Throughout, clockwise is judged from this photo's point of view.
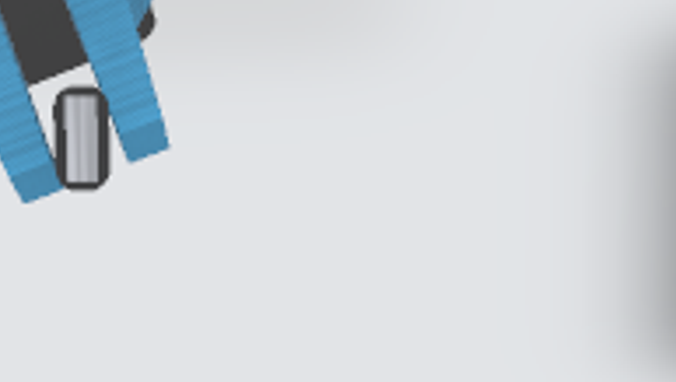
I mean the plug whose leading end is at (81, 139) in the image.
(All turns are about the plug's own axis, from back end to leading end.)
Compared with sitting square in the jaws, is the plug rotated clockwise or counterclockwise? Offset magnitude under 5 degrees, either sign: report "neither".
clockwise
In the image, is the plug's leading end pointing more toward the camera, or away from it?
toward
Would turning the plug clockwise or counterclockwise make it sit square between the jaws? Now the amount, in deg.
19 degrees counterclockwise
